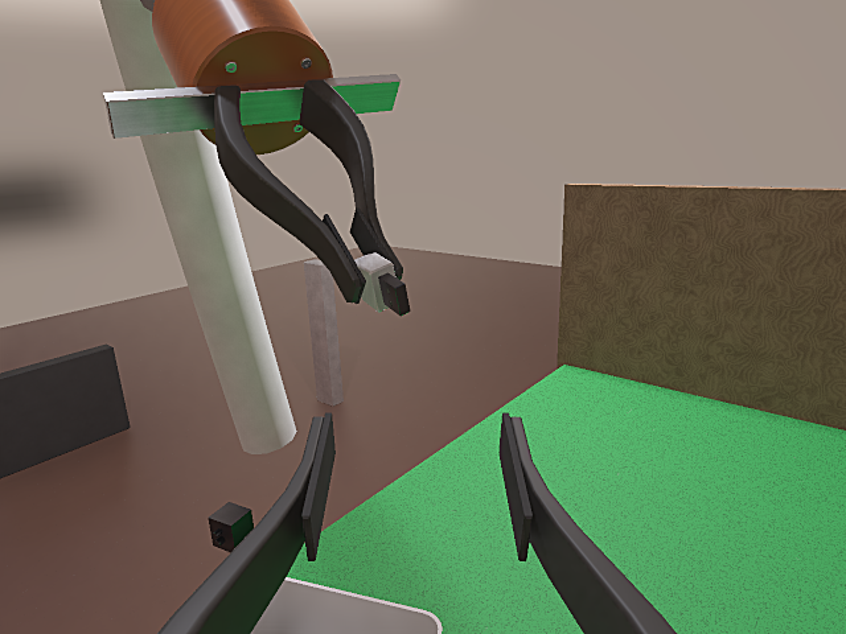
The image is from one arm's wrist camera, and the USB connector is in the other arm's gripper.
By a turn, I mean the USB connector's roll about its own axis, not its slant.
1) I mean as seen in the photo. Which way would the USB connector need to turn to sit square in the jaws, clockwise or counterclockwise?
Clockwise
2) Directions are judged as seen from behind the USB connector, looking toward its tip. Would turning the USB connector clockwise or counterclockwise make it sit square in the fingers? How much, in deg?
10 degrees counterclockwise
